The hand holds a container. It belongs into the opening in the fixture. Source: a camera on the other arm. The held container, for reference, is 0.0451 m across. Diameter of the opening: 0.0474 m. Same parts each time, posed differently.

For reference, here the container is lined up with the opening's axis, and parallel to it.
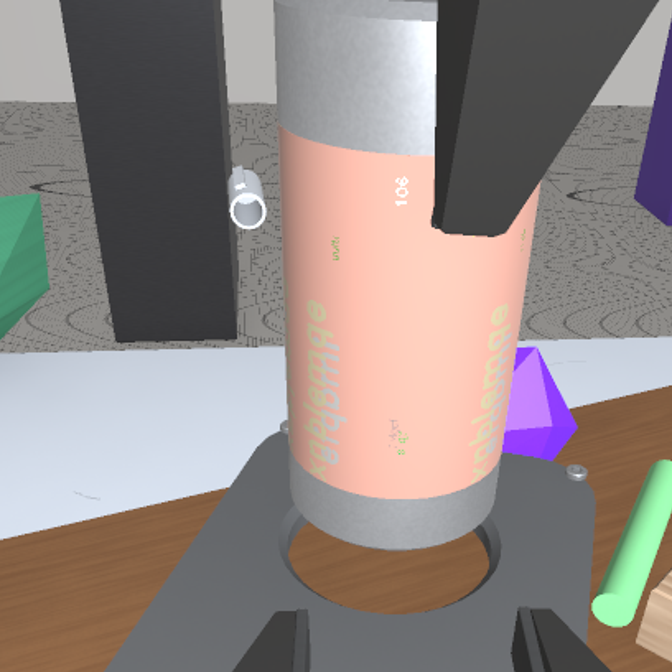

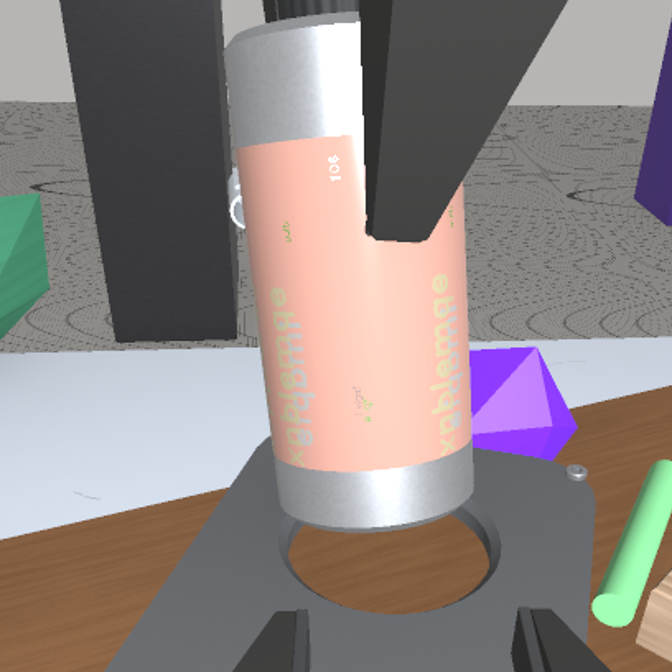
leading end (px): (376, 498)
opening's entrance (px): (389, 536)
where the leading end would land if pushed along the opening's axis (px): (376, 519)
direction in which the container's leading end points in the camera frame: [0.08, 0.93, 0.36]
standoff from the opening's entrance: 6.1 mm

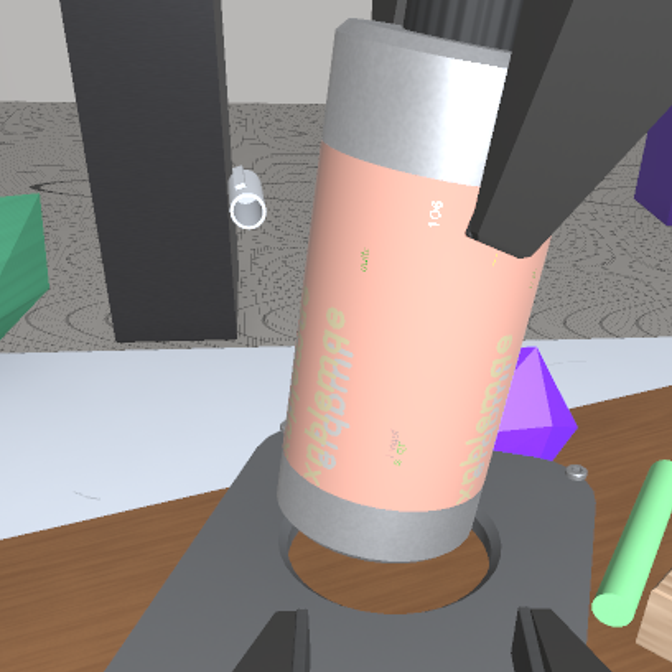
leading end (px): (373, 510)
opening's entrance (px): (389, 536)
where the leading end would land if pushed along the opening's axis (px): (373, 529)
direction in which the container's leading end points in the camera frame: [-0.16, 0.84, 0.52]
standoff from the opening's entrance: 5.4 mm

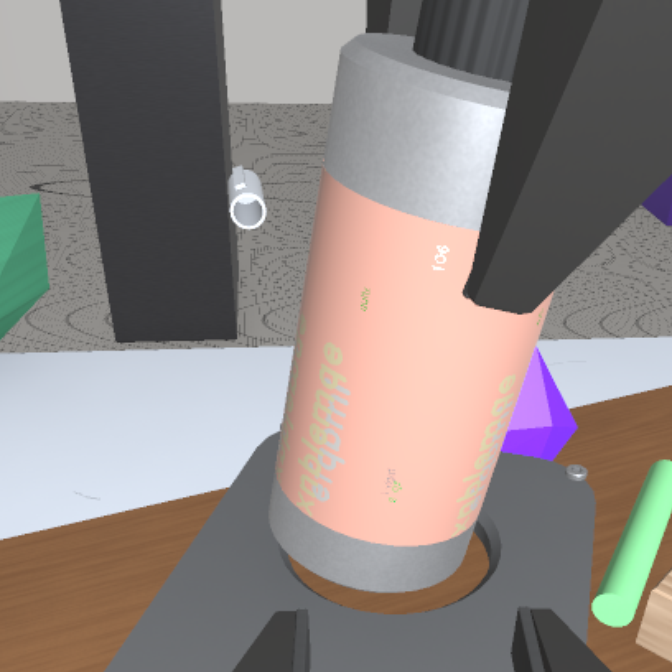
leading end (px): (367, 531)
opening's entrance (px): (389, 536)
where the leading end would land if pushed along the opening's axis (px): (366, 543)
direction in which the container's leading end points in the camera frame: [-0.19, 0.79, 0.58]
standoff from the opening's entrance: 3.7 mm

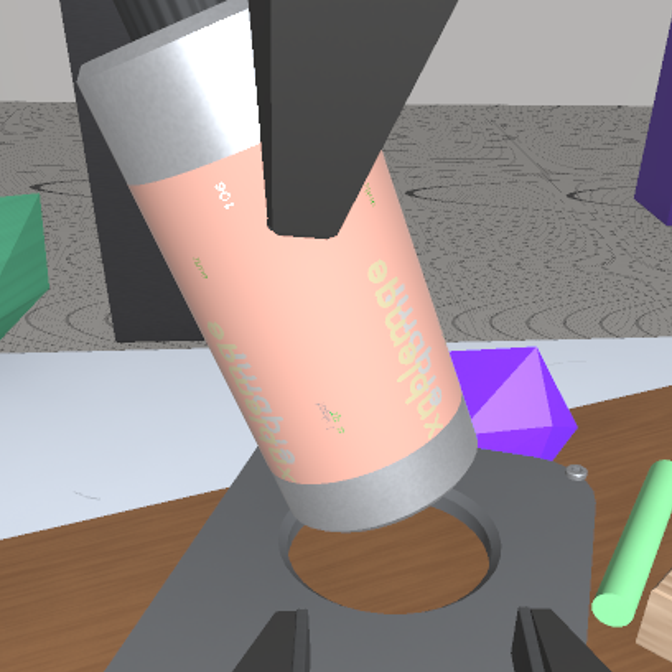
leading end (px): (384, 474)
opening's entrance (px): (389, 536)
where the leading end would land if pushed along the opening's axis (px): (381, 521)
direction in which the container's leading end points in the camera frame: [0.34, 0.78, 0.52]
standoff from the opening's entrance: 13.5 mm

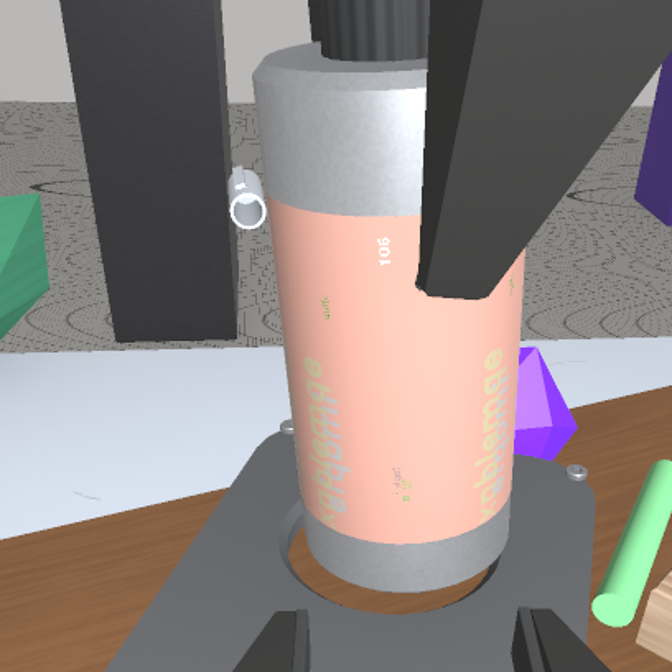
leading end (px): (406, 532)
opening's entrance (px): (389, 536)
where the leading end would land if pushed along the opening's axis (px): (405, 548)
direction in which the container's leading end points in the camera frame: [0.05, 0.81, 0.58]
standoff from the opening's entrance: 4.5 mm

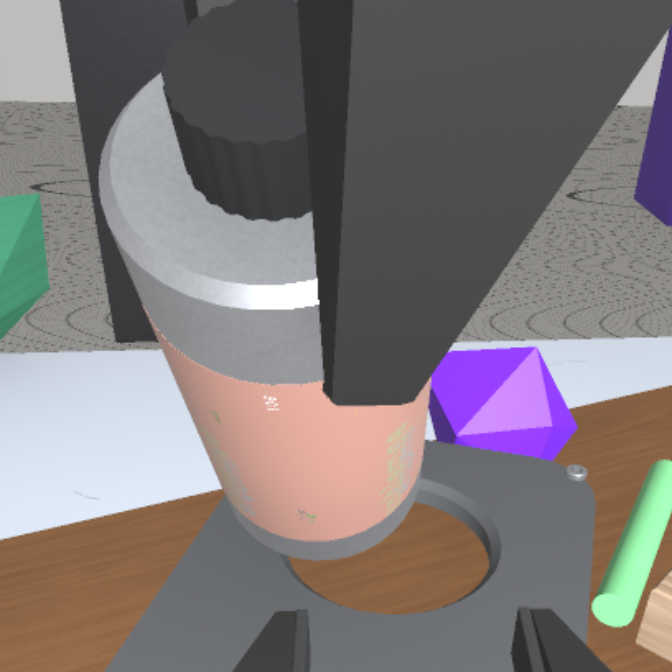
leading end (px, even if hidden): (322, 470)
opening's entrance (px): (389, 536)
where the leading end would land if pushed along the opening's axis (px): (322, 513)
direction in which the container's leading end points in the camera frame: [0.01, 0.38, 0.93]
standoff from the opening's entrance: 12.3 mm
